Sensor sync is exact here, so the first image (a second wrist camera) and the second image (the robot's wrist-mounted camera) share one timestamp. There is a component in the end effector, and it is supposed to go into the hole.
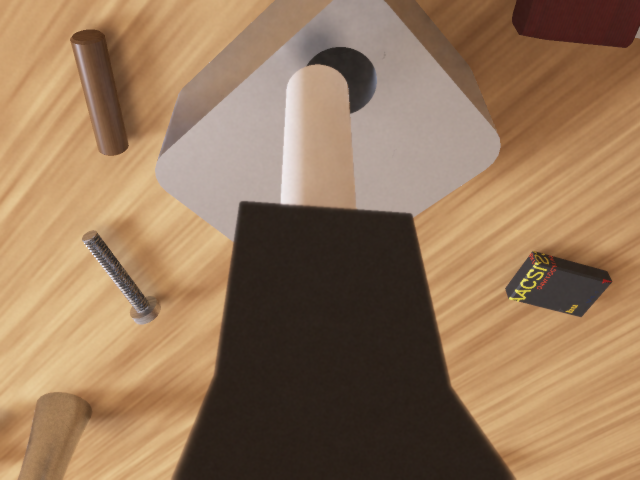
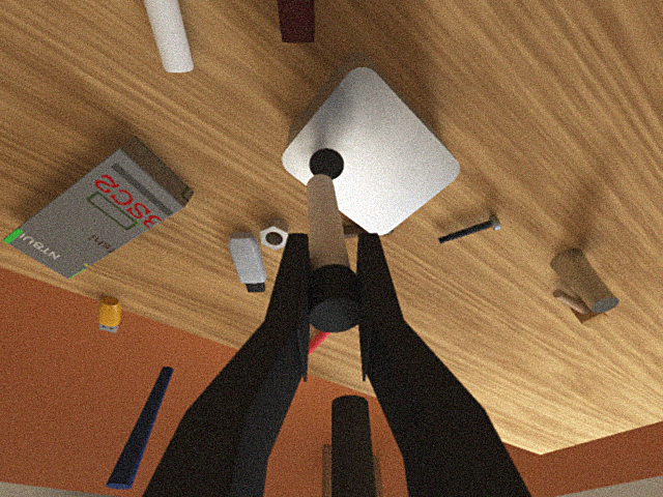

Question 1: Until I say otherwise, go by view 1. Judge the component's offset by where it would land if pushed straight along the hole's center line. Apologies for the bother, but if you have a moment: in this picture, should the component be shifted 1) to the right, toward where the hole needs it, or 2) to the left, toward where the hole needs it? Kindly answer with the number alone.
1
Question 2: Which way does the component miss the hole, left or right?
left
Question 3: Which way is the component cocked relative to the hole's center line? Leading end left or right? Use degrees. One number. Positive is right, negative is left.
+0.4
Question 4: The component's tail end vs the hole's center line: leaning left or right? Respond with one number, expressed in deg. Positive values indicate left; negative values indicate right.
+0.4
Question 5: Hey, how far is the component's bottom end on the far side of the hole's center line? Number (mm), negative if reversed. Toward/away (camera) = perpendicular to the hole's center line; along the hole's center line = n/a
-3
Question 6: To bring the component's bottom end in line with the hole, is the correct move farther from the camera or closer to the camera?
Farther
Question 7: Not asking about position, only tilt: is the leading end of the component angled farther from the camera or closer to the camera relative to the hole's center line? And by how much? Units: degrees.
Closer, 5.0°
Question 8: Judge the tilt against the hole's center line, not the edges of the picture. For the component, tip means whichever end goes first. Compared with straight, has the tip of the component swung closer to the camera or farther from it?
closer
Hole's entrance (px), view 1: (339,82)
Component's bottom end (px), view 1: (317,89)
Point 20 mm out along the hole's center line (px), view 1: (343,135)
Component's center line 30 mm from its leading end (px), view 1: (318,196)
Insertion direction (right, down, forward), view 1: [-0.01, -0.65, 0.76]
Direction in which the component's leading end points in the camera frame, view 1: [-0.01, -0.71, 0.70]
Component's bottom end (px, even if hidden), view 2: (320,185)
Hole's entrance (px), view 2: (326,165)
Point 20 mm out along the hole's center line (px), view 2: (326,189)
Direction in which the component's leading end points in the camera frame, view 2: [-0.10, -0.64, 0.76]
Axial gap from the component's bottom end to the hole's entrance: 9 mm
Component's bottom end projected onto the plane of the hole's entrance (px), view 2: (320,175)
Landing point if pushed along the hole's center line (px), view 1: (317,67)
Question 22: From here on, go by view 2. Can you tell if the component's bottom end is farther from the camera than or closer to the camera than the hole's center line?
Farther
